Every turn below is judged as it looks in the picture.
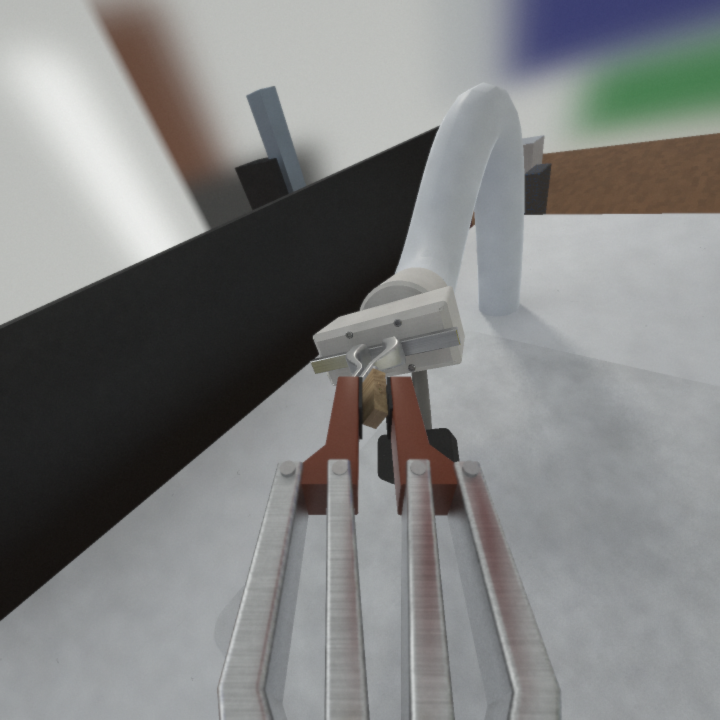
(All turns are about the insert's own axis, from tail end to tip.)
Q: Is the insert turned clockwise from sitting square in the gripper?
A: yes

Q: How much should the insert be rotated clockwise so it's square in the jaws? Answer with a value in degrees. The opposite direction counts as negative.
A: -28.0
